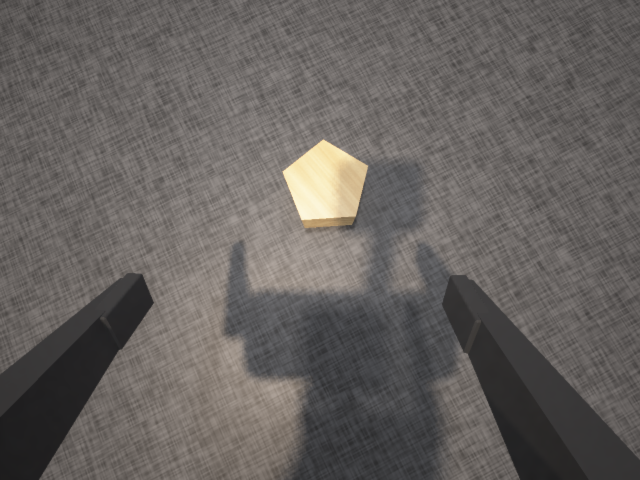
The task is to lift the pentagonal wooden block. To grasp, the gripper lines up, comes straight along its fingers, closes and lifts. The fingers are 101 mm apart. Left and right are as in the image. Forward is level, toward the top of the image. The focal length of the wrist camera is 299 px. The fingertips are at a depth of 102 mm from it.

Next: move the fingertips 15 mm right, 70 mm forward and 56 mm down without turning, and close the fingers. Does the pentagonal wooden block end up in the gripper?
No.

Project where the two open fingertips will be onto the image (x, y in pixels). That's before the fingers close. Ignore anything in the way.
[243, 160] and [424, 160]

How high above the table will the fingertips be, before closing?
28 mm
